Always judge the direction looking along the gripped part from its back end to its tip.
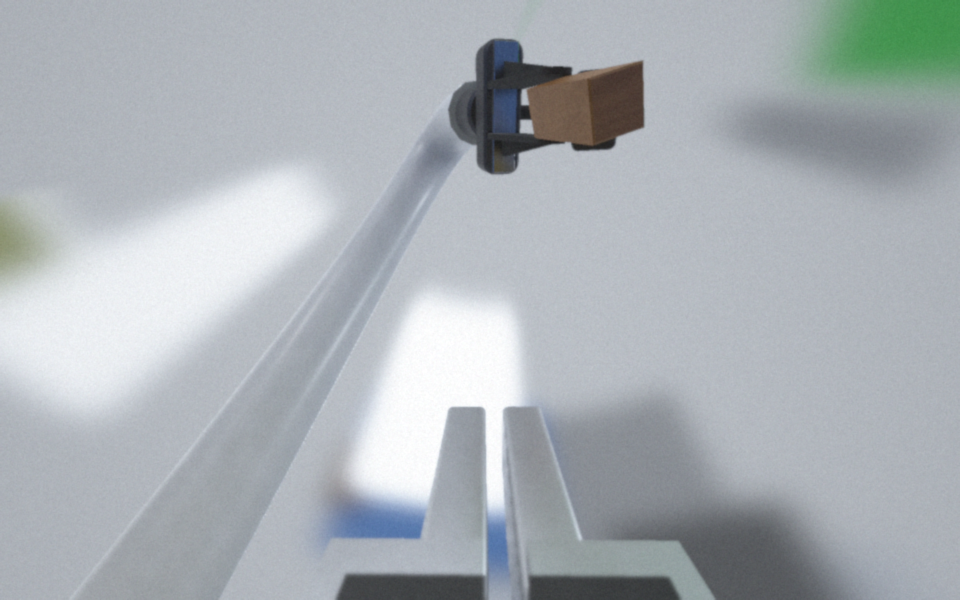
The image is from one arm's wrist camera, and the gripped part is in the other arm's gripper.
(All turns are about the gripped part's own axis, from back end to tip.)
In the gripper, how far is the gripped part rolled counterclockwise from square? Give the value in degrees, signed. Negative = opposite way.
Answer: -16
